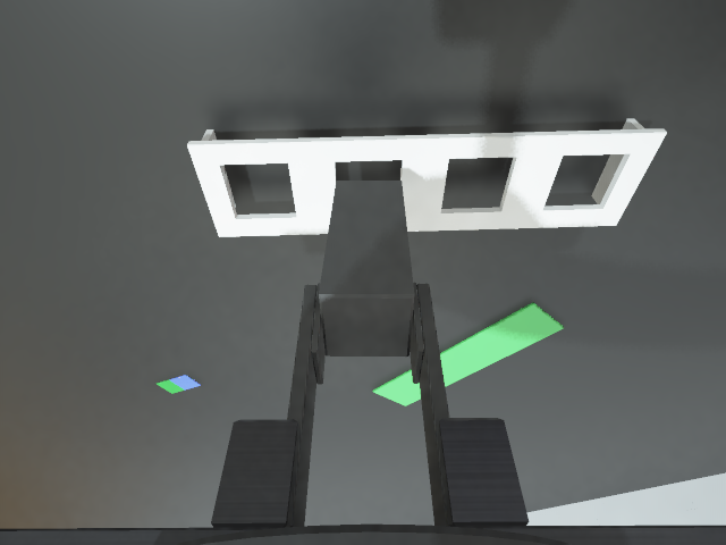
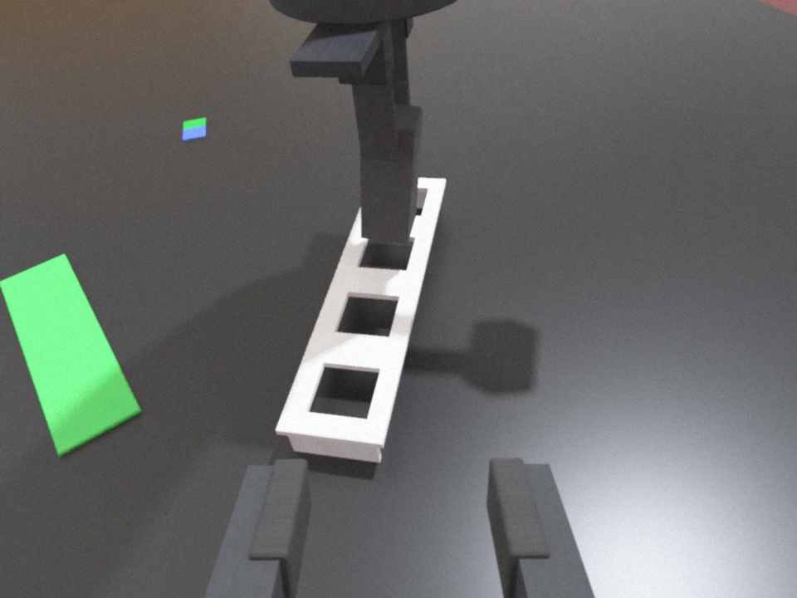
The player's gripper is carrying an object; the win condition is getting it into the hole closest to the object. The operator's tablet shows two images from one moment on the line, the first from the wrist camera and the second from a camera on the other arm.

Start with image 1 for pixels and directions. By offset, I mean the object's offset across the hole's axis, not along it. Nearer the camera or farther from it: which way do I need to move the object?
Farther from it.
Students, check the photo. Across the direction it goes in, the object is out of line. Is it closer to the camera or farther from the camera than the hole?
Closer
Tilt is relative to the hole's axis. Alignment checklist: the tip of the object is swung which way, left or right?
right
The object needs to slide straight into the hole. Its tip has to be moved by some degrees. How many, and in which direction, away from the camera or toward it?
7 degrees, toward the camera.
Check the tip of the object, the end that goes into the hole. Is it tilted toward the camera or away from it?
Away from it
